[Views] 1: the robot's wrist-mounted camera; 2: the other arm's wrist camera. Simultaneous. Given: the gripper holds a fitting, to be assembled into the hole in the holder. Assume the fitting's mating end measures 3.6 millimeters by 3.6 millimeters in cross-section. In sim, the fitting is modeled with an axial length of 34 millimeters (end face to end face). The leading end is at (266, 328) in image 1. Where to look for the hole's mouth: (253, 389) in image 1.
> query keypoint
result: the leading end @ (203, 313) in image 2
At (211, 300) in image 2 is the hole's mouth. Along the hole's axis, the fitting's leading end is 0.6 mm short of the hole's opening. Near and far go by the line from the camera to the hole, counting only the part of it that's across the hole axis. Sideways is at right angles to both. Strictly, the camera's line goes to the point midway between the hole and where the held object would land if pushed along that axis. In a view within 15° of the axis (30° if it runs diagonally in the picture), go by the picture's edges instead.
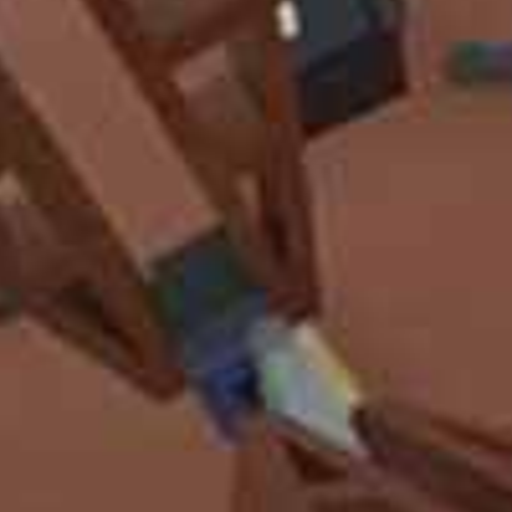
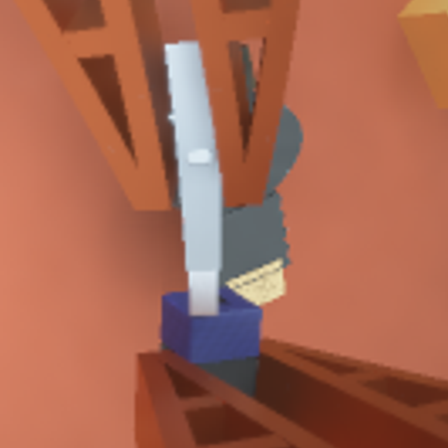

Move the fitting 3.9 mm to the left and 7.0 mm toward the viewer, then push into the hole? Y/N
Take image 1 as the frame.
No. That move goes the wrong way. Tilt the fitting's back end 12 degrees toward the viewer, pivoting on its leading end. Roll it 23 degrees anticlockwise, as seen from its back end. Shift the fitting 3.9 mm to the left and 7.0 mm away from the viewer. Then guide it straight in.
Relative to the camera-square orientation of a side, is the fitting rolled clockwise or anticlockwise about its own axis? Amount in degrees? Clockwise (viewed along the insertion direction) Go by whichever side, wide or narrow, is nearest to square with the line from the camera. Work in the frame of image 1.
Hard to tell from this view: somewhere between 44 degrees clockwise and 2 degrees anticlockwise. I'd look again from closer, or from another side.
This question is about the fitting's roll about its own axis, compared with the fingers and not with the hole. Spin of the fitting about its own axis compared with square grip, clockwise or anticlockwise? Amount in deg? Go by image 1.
Unclear from this view: somewhere between 20 degrees clockwise and 26 degrees anticlockwise. I'd look again from closer, or from another side.
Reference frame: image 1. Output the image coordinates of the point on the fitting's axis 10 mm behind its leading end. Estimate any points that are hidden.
(298, 401)
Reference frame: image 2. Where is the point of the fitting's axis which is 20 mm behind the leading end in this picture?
(198, 157)
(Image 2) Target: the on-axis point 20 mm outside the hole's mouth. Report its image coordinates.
(217, 154)
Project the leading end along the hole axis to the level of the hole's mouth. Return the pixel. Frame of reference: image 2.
(202, 318)
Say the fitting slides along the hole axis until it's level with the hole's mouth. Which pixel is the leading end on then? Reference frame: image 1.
(265, 326)
